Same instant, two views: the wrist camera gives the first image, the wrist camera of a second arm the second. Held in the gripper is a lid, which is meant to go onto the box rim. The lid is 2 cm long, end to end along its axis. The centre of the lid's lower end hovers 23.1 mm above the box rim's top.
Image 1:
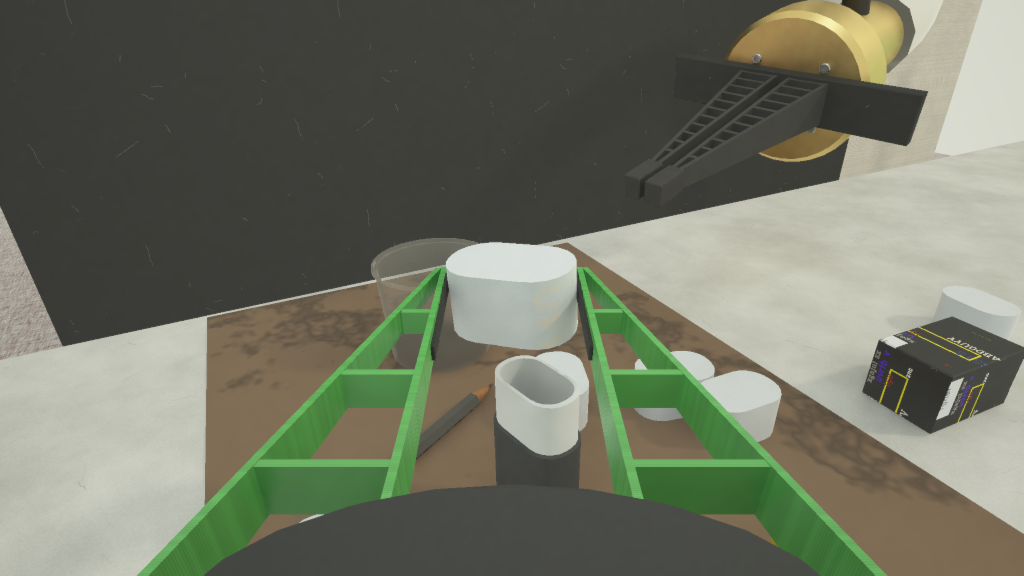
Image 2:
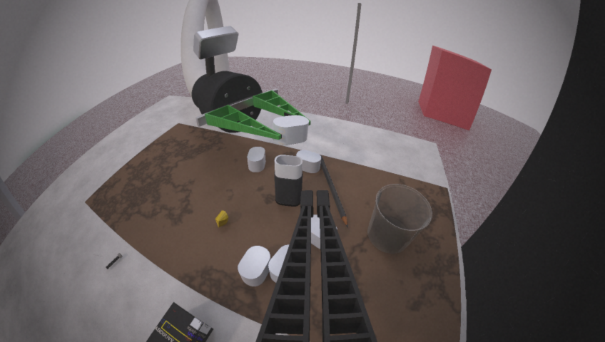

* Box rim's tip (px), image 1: (536, 380)
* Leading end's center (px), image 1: (515, 324)
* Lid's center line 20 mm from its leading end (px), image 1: (510, 262)
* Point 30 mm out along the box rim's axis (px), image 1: (536, 295)
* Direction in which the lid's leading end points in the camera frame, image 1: [0.07, 0.89, 0.45]
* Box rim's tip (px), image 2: (288, 160)
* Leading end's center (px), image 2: (290, 138)
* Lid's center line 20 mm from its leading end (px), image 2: (291, 121)
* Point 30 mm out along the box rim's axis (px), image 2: (288, 136)
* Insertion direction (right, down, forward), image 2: [-0.05, 0.76, 0.65]
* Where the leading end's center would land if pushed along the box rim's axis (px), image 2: (289, 156)
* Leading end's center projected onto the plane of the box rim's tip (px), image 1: (516, 389)

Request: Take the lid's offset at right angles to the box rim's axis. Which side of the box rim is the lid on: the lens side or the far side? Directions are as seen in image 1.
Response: the lens side

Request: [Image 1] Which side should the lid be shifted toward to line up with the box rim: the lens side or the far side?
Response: the far side

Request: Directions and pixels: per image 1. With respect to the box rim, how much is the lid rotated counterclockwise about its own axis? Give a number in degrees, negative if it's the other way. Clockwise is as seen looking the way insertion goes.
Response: +30

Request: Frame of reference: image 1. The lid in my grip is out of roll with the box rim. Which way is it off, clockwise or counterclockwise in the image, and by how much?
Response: Counterclockwise, by 30°.

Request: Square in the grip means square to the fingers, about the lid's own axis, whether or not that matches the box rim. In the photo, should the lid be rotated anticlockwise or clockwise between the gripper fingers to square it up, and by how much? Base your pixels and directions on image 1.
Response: It should be rotated 20° anticlockwise between the fingers.

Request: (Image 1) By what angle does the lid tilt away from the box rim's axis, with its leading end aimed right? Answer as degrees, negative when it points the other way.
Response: +3
